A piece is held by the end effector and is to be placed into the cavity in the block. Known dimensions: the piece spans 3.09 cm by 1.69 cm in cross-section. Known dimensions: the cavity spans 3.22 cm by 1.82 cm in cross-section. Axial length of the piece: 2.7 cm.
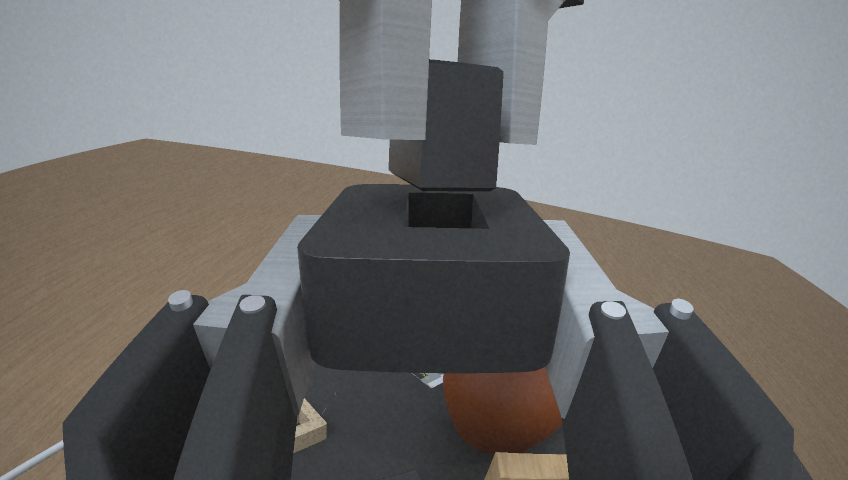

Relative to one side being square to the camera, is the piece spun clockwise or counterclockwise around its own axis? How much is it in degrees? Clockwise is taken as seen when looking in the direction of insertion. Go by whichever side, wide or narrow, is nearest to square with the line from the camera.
counterclockwise, 18°
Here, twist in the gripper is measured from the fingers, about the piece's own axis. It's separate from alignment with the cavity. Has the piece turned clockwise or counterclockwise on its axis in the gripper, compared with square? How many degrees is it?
clockwise, 16°
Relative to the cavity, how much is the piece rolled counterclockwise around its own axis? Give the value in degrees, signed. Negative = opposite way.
17
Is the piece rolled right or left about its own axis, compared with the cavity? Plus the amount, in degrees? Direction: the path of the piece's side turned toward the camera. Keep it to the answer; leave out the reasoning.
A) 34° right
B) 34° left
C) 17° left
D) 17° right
D
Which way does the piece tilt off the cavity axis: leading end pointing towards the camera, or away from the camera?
towards
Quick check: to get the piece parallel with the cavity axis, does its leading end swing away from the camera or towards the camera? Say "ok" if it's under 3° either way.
away
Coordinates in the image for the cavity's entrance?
(443, 207)
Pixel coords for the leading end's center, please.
(435, 181)
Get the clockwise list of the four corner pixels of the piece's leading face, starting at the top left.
(392, 173), (445, 174), (490, 191), (422, 191)
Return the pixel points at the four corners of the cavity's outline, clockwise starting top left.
(408, 192), (473, 193), (489, 228), (402, 227)
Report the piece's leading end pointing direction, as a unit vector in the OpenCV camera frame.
[-0.05, 0.96, 0.26]
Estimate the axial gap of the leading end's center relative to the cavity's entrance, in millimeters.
6.6 mm
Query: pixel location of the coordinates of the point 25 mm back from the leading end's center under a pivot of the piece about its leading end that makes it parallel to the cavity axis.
(438, 76)
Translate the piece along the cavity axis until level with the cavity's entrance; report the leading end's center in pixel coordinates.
(435, 207)
